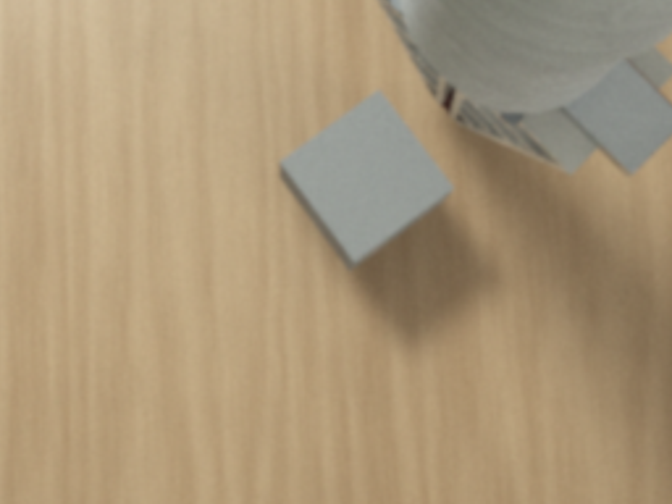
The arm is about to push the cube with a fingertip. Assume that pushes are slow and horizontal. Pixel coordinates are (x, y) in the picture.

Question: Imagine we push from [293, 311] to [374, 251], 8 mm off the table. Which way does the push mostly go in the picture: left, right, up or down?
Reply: right

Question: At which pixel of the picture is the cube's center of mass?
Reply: [363, 182]

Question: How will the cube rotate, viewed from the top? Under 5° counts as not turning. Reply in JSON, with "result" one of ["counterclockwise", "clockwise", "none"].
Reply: {"result": "counterclockwise"}
